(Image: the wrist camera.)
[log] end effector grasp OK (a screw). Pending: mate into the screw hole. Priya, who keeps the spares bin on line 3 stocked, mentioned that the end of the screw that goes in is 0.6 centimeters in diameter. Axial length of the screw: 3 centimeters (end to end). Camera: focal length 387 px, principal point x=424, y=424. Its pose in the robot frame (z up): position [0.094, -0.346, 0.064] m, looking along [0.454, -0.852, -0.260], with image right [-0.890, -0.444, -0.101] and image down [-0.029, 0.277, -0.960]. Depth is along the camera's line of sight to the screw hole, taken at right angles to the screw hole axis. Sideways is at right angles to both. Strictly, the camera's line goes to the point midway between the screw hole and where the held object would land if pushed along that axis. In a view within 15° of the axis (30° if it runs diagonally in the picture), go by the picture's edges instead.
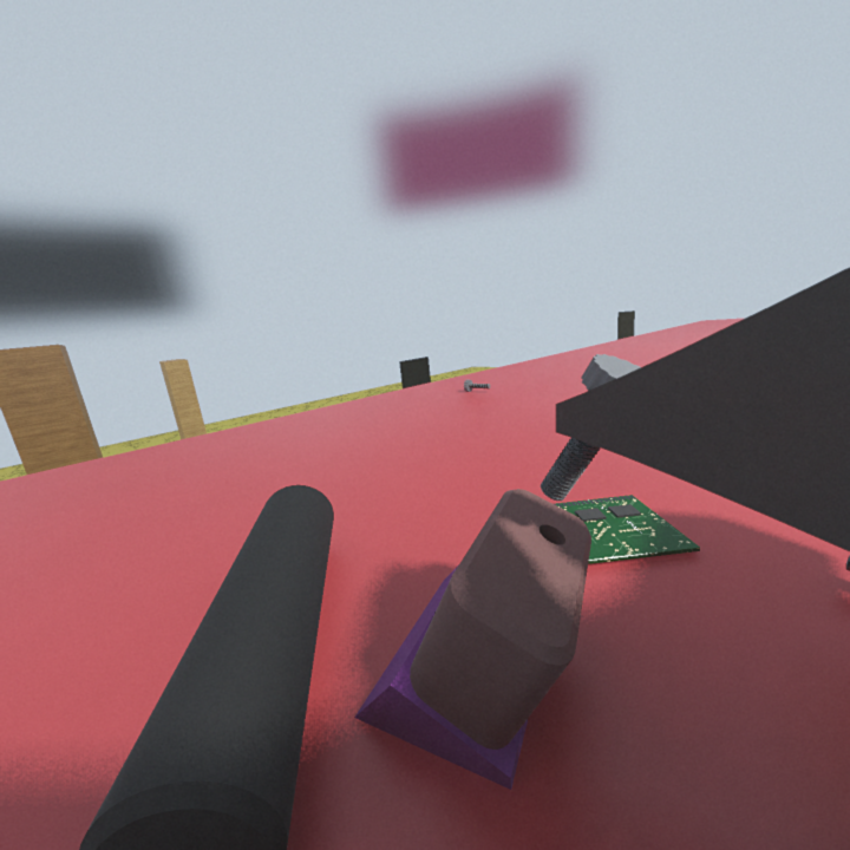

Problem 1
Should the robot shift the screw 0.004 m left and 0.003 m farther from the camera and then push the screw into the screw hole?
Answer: Not yet. That move goes the wrong way. Tilt the screw's tail end 4.6° left and 6.6° farther from the camera, pivoting on its tip. Move the screw 0.004 m right and 0.003 m farther from the camera. Then push it straight in.
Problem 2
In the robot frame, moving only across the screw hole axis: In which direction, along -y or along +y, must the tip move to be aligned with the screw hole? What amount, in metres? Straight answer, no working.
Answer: -y, 0.003 m
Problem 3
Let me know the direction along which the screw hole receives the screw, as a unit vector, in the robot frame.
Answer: [0.43, 0.00, -0.91]
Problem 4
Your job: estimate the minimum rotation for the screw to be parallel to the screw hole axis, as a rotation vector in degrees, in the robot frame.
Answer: [6, 4, 3]
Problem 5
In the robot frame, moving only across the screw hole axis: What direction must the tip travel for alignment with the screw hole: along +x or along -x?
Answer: -x
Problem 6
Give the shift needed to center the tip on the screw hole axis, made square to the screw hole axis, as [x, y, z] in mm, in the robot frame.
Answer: [-4.3, -3.0, -2.0]
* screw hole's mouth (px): x=552, y=534
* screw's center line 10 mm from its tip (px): x=575, y=458
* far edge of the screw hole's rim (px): x=555, y=528
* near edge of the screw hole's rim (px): x=548, y=541
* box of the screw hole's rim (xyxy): [538, 524, 565, 544]
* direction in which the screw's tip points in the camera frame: [-0.29, 0.78, 0.55]
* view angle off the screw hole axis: 58.1°
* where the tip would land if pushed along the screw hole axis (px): x=530, y=530
